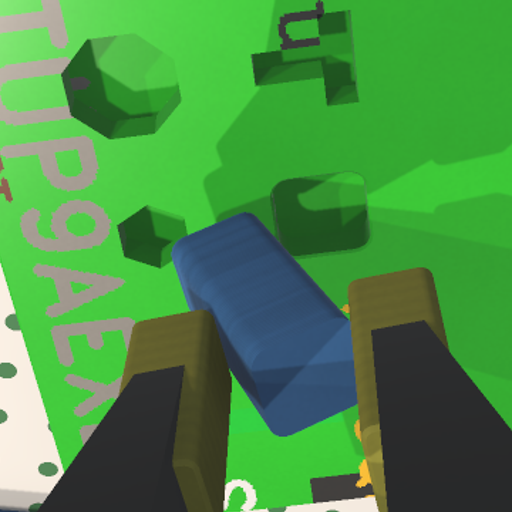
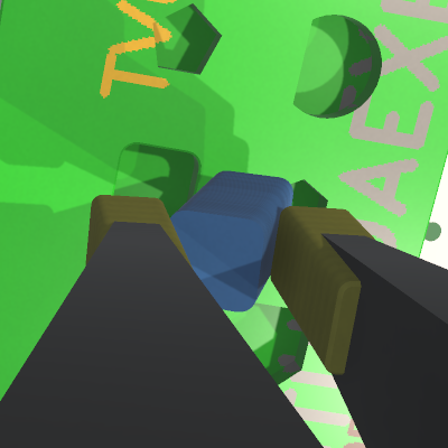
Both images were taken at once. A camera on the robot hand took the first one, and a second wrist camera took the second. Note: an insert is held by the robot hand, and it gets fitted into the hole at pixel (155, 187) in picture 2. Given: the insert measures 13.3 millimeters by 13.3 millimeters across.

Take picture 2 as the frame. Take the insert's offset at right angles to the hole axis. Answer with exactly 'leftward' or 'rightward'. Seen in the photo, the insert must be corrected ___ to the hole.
leftward
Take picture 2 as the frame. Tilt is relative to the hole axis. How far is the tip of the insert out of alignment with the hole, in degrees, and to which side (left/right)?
21 degrees, right
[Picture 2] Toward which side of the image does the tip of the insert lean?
Right
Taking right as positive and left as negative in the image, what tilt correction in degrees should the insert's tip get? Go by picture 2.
-21°
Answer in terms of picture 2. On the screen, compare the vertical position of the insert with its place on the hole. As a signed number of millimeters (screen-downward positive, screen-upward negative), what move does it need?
-2.7 mm
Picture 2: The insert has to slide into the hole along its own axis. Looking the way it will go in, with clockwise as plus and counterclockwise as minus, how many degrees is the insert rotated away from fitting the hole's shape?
-6°
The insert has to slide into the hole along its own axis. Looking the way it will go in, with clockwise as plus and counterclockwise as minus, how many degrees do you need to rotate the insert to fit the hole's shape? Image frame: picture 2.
+6°
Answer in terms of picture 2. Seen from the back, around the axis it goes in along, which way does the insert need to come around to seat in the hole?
Clockwise
